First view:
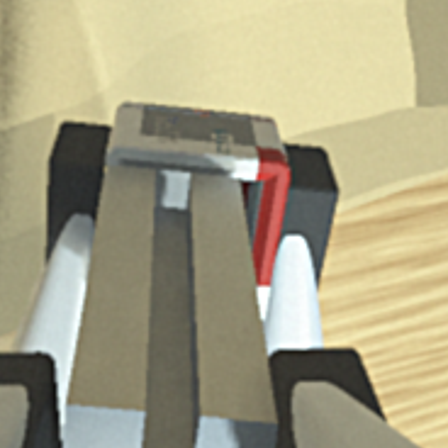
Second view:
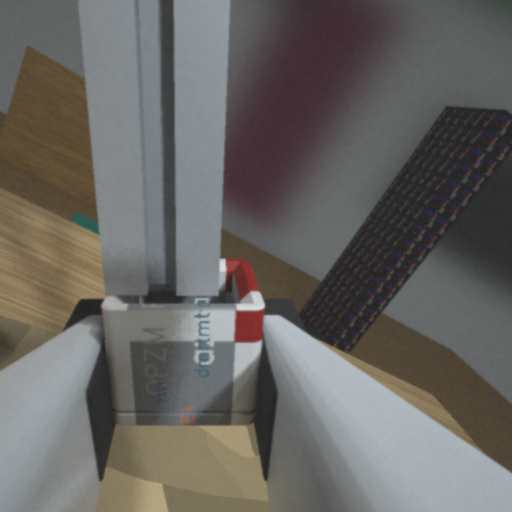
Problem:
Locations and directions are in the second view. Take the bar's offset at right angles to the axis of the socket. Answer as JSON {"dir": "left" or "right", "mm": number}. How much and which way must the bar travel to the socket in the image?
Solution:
{"dir": "right", "mm": 4}
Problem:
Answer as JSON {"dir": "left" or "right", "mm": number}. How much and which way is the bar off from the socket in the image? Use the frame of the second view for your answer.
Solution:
{"dir": "left", "mm": 4}
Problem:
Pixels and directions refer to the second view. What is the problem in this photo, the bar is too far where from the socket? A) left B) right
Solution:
A
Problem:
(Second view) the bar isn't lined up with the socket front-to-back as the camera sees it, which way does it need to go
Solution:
forward, toward the camera
